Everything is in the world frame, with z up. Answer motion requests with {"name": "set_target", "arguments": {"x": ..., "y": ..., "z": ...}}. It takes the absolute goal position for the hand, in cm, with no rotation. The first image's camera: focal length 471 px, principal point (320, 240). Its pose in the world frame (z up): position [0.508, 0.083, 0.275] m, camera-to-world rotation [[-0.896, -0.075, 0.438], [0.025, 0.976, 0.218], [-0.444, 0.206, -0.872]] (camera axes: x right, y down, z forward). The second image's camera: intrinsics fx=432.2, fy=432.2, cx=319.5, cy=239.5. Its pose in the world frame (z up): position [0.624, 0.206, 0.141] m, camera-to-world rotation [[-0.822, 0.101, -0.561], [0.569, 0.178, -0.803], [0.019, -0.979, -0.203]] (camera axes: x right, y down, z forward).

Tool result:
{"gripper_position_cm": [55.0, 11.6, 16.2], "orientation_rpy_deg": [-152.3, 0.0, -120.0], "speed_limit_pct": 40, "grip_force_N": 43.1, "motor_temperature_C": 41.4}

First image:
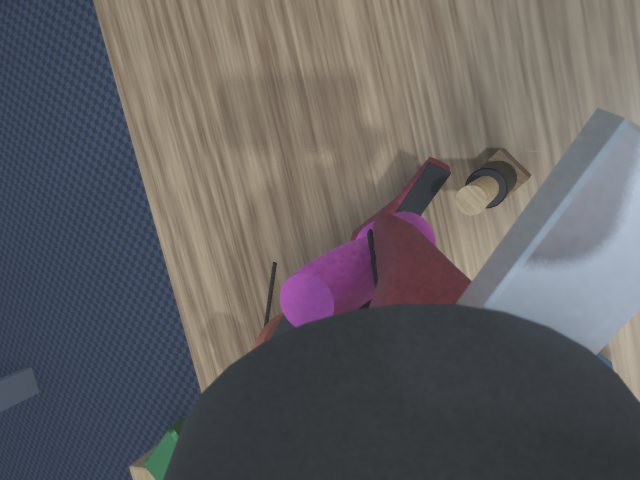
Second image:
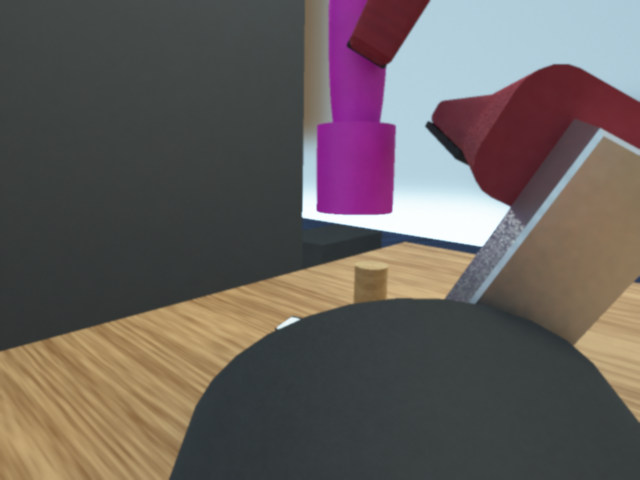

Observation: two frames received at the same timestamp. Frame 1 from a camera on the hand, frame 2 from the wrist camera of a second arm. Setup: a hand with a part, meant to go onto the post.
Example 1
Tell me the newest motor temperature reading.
41.4 C
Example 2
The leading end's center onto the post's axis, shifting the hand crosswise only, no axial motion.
{"name": "set_target", "arguments": {"x": 53.2, "y": 10.4, "z": 16.2}}
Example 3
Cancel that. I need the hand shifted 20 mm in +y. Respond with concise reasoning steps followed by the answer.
Now at [55.0, 11.6, 16.2]
Move by [0.0, 2.0, 0.0]
x: 55.0 + 0.0 = 55.0
y: 11.6 + 2.0 = 13.6
z: 16.2 + 0.0 = 16.2
Answer: {"name": "set_target", "arguments": {"x": 55.0, "y": 13.6, "z": 16.2}}
